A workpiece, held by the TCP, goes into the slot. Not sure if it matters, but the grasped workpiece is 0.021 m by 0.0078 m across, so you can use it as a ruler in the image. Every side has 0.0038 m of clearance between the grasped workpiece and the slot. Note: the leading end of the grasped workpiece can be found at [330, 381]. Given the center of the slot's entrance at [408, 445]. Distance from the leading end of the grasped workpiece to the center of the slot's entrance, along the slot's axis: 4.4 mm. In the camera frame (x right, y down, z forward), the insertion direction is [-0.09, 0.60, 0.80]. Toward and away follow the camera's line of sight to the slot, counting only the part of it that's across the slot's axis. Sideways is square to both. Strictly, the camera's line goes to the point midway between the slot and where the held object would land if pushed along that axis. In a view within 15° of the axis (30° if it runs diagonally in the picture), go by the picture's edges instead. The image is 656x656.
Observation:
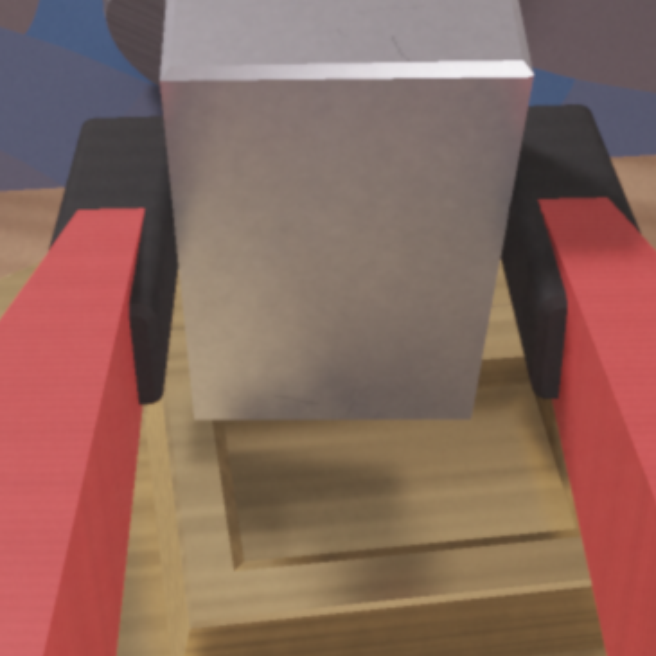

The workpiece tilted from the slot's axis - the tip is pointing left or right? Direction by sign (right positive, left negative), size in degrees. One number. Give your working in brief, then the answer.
Tip at [330, 381]
30 mm back along its center line: [340, 106]
If it were straight, that would be at [406, 143]
The difference has a component of 76.7 px left
At about 16.41 px/mm, that's 76.7 / 16.41 = 4.7 mm
Its rear end leans asin(4.7 / 30) = 9° that way, so its tip points right
=> 9
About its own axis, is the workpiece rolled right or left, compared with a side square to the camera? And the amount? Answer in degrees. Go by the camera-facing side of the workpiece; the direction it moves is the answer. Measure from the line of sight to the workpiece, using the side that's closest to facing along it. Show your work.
Across its tip, its midline runs from [203, 381] to [457, 381]
Square to the camera, that would run from [204, 375] to [458, 387]
So it's rolled about 4° right
=> right, 4 degrees
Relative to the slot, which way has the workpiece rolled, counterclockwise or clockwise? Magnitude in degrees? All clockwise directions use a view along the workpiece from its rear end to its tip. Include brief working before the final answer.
Across its tip, its midline runs from [203, 381] to [457, 381]
Matched to the slot, that would run from [204, 398] to [454, 364]
So it's rolled about 9° clockwise
=> clockwise, 9 degrees
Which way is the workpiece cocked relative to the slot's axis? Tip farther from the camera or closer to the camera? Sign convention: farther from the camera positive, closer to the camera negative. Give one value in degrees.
-2
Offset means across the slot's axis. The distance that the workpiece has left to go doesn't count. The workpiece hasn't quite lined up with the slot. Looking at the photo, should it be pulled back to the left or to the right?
It should be pulled back to the right.
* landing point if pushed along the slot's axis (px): [321, 407]
